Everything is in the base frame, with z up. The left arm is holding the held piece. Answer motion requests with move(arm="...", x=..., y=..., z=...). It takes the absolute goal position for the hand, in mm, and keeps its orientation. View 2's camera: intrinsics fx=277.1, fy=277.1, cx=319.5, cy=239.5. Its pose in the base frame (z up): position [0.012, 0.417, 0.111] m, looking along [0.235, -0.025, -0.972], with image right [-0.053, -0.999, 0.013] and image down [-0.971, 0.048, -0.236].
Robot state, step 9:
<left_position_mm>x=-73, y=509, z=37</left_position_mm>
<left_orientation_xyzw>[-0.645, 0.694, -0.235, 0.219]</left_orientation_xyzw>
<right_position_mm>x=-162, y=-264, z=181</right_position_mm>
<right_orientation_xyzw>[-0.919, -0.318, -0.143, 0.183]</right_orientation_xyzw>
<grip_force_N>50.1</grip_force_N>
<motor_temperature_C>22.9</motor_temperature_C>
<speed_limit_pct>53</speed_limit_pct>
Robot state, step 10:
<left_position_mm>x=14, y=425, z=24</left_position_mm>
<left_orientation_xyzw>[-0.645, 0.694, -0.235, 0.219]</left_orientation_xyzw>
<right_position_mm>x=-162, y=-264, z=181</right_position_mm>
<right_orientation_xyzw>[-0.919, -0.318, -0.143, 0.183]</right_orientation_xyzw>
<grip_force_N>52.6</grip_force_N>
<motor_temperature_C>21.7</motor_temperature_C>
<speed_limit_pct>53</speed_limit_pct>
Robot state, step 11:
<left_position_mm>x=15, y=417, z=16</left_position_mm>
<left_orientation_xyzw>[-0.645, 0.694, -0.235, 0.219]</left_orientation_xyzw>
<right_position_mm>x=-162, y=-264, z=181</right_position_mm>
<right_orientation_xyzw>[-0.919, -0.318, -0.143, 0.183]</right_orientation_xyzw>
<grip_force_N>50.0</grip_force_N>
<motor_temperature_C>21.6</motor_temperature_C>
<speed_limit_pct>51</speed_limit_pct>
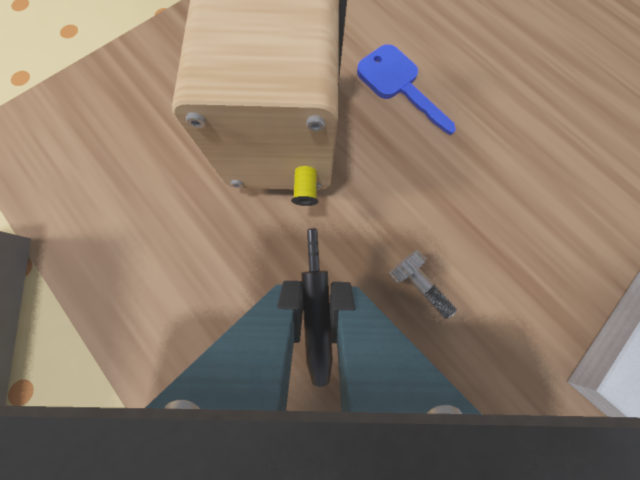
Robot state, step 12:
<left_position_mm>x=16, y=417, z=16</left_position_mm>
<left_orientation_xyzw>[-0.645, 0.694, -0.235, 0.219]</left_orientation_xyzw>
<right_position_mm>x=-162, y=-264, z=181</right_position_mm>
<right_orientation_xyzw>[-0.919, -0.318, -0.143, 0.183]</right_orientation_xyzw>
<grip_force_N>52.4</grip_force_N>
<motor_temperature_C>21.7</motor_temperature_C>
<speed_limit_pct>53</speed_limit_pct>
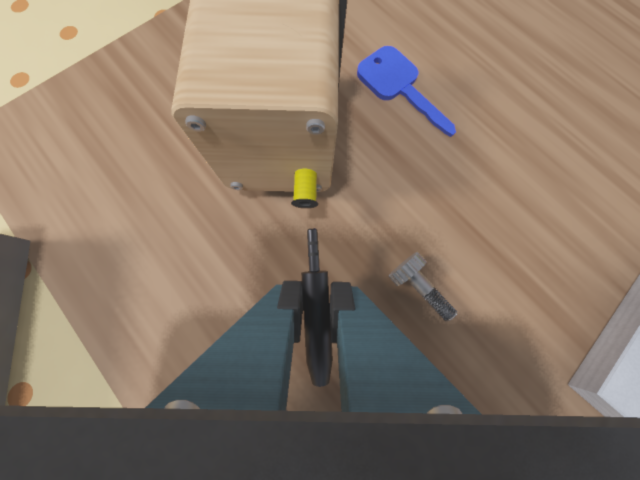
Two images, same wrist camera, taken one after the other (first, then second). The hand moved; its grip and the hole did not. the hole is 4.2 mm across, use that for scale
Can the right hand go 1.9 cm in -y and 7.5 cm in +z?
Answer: move(arm="right", x=-162, y=-283, z=256)
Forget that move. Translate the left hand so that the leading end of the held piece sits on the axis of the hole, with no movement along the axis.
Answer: move(arm="left", x=16, y=420, z=16)
